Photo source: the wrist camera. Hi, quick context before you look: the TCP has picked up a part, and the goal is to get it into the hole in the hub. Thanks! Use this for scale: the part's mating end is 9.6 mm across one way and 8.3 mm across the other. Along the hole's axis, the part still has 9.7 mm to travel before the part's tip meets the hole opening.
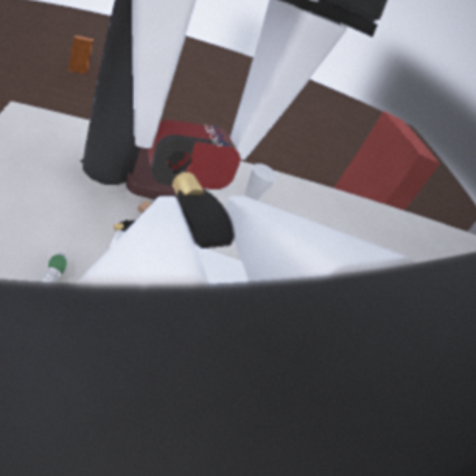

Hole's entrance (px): [179, 161]
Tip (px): [183, 181]
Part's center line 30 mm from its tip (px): [217, 242]
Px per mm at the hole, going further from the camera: 2.3
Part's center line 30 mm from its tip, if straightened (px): [202, 243]
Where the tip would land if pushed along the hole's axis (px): [178, 166]

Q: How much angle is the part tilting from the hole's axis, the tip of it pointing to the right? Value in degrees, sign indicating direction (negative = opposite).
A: -8.2

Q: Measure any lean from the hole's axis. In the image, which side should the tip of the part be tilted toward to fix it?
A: Right

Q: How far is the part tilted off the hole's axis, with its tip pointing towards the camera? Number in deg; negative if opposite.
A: 3.9

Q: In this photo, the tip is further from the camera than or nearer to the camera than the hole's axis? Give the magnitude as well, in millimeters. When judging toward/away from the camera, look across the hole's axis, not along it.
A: Further, 2.0 mm

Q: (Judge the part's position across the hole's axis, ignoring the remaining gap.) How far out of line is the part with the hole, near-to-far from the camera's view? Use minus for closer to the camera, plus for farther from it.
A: +2.0 mm
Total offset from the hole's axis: 2.2 mm
